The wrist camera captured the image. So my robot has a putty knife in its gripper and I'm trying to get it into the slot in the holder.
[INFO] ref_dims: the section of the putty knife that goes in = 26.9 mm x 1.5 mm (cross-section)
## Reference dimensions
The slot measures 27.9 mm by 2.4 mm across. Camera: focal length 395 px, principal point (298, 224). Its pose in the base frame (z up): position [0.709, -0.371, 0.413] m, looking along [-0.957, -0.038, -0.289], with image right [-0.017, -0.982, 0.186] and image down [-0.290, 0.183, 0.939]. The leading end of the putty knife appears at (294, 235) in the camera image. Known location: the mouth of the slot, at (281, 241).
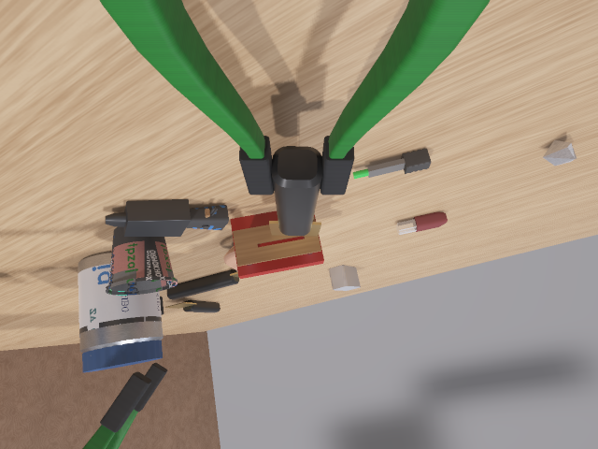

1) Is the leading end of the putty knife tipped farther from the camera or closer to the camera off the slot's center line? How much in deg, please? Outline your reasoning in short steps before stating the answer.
Leading end at (294, 235)
50 mm back along its center line: (295, 213)
If it were straight, that would be at (294, 206)
The difference has a component of 6.6 px closer to the camera
At about 2.03 px/mm, that's 6.6 / 2.03 = 3.3 mm
Its back end leans asin(3.3 / 50) = 4° that way, so its leading end points farther from the camera
So: 4 deg farther
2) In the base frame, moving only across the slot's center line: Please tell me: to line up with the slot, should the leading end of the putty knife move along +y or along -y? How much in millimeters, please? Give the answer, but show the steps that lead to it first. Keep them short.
Move right ≈ -8.3 mm, along [-0.02, -0.99, 0.11]
Move farther from the camera ≈ -2.9 mm, along [0.00, -0.11, -0.99]
y: -8.3 × -0.99 + -2.9 × -0.11 = 8.5 mm
So: 8.5 mm +y
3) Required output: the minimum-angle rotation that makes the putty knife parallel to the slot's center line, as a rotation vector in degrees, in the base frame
[0, 4, 0]
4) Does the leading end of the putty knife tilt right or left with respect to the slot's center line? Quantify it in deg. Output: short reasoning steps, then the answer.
Leading end at (294, 235)
50 mm back along its center line: (295, 213)
If it were straight, that would be at (294, 206)
The difference has a component of 0.6 px right
At about 2.15 px/mm, that's 0.6 / 2.15 = 0.3 mm
Its back end leans asin(0.3 / 50) = 0° that way
So: 0 deg
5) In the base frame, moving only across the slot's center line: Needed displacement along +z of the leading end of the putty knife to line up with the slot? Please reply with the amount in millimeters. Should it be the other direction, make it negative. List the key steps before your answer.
Move right ≈ -8.3 mm, along [-0.02, -0.99, 0.11]
Move farther from the camera ≈ -2.9 mm, along [0.00, -0.11, -0.99]
z: -8.3 × 0.11 + -2.9 × -0.99 = 2.0 mm
So: +2.0
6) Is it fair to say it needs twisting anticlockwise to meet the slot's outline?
Yes
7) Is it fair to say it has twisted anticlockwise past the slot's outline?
No
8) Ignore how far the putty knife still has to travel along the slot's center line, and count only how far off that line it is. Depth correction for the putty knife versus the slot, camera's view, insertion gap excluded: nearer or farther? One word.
nearer
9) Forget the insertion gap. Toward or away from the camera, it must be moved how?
Toward the camera
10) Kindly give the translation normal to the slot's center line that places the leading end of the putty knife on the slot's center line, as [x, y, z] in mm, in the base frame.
[0.2, 8.6, 2.0]
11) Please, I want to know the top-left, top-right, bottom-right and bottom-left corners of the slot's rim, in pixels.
(257, 243), (303, 234), (304, 238), (257, 247)
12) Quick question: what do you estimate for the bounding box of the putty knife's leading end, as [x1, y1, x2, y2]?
[272, 234, 317, 236]
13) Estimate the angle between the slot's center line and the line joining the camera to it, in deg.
15
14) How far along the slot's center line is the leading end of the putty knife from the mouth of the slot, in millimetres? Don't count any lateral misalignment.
Can't tell exactly from nearly end-on: roughly 0 to 9 mm. A side view would help.
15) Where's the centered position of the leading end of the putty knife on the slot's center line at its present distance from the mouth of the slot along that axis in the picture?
(280, 241)
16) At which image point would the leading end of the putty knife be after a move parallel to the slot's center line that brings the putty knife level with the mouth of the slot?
(294, 235)
